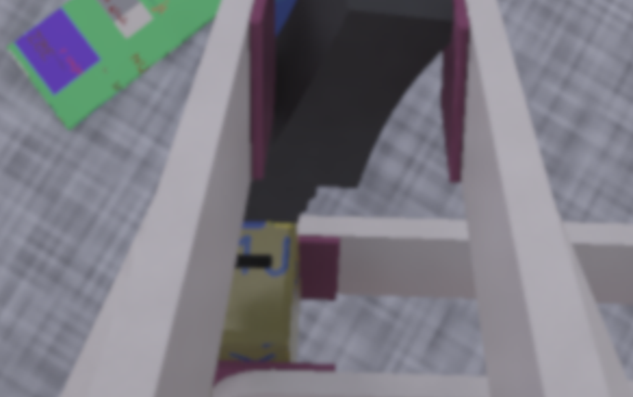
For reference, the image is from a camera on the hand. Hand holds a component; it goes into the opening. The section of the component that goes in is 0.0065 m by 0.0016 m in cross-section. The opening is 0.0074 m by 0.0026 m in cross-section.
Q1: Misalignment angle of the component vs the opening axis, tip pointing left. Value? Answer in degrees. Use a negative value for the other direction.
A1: 20
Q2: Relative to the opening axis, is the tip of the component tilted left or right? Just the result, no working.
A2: left
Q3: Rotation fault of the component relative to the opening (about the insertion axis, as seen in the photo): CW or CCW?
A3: CCW
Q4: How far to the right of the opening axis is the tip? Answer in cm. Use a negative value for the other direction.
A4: 0.0
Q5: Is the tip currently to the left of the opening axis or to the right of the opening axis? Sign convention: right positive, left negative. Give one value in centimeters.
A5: 0.0
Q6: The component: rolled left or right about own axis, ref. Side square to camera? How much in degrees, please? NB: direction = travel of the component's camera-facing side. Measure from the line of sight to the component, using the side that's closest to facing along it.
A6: right, 34 degrees
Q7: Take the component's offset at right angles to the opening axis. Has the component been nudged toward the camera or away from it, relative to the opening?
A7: Toward it
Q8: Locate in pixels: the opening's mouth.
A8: (251, 261)
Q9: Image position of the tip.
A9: (244, 224)
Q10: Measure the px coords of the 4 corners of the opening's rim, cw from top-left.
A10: (231, 254), (272, 255), (271, 268), (229, 267)
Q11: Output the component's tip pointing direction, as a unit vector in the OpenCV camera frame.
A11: [-0.38, 0.68, 0.63]
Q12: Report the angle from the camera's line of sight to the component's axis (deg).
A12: 35 degrees
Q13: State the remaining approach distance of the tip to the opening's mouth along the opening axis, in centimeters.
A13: 1.6 cm
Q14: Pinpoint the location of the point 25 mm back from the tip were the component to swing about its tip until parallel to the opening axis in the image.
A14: (235, 136)
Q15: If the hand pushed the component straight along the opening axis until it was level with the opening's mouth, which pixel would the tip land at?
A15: (249, 273)
